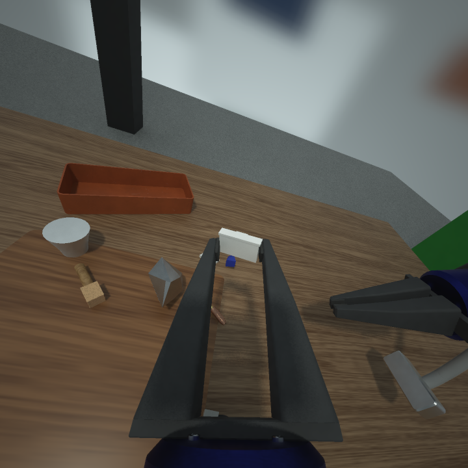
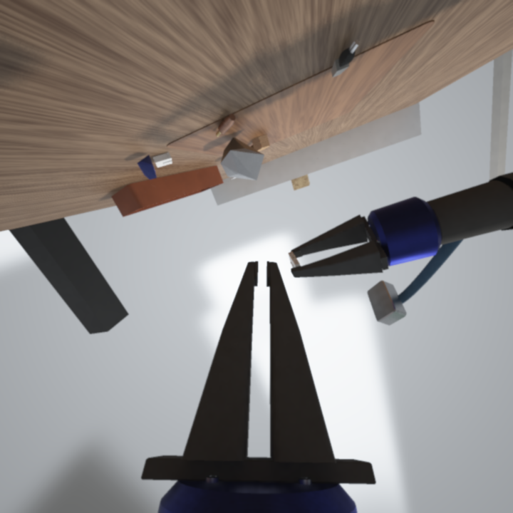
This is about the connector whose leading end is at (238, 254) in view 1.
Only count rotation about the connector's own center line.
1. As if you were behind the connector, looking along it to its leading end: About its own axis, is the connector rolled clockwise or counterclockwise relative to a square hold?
clockwise

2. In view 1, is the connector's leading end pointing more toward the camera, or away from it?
away
